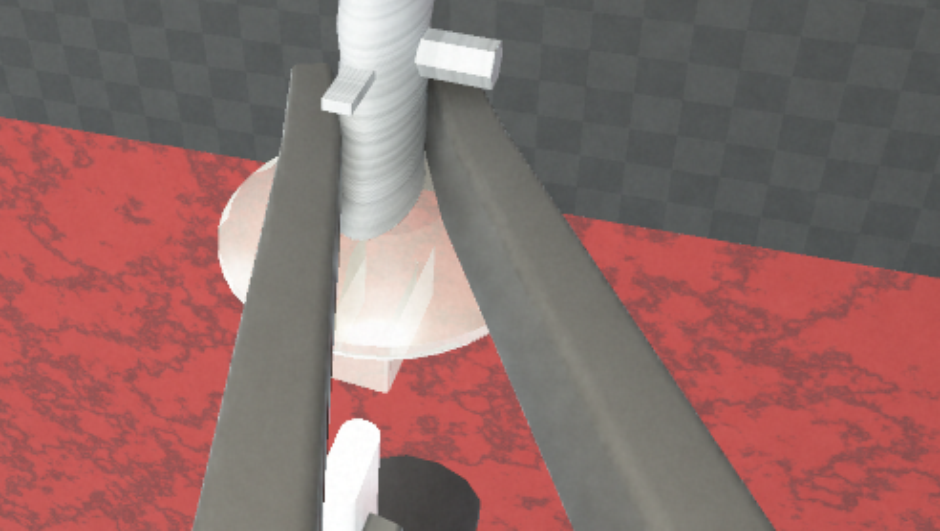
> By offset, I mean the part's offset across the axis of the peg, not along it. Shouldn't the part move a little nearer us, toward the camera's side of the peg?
Yes
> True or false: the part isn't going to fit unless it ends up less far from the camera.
True
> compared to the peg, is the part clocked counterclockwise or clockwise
clockwise
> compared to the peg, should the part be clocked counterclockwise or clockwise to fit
counterclockwise
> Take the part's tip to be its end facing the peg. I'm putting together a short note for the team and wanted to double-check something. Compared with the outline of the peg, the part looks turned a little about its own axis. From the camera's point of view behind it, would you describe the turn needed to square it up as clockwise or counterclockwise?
Counterclockwise
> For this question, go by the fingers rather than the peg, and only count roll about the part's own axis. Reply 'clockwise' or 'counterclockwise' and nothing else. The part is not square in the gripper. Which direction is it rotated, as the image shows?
clockwise
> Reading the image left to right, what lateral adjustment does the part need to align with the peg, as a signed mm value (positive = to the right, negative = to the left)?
-4 mm
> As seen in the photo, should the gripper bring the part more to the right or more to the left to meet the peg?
It should bring it more to the left.
